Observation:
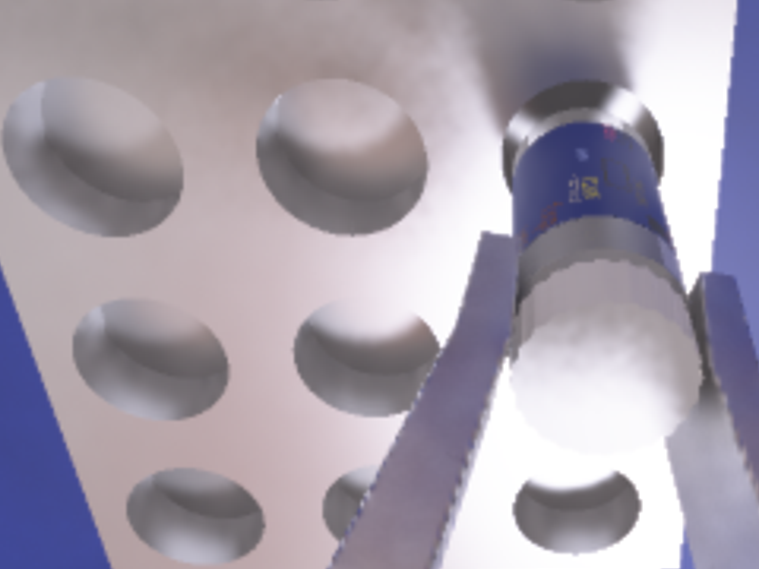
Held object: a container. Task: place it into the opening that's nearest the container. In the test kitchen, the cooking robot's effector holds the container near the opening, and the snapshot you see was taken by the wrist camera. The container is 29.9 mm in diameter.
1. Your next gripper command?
It's lined up and straight, so slide it straight in.
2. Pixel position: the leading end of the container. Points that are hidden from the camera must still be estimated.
(582, 171)
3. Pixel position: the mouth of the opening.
(584, 161)
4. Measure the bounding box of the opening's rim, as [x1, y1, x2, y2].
[501, 80, 666, 234]
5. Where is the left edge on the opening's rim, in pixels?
(502, 170)
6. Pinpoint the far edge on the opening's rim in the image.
(592, 234)
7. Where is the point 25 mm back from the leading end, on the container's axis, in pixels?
(588, 225)
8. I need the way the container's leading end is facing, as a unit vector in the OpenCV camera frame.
[-0.06, -0.55, 0.83]
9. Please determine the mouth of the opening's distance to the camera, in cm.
20.4 cm
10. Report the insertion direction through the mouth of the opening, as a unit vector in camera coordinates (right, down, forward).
[-0.06, -0.54, 0.84]
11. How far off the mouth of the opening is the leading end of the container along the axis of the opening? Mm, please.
2 mm
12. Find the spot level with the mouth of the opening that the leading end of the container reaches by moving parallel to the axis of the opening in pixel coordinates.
(582, 168)
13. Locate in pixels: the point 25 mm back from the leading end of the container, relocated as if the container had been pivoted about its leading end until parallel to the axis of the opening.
(588, 224)
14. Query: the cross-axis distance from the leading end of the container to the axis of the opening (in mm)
2
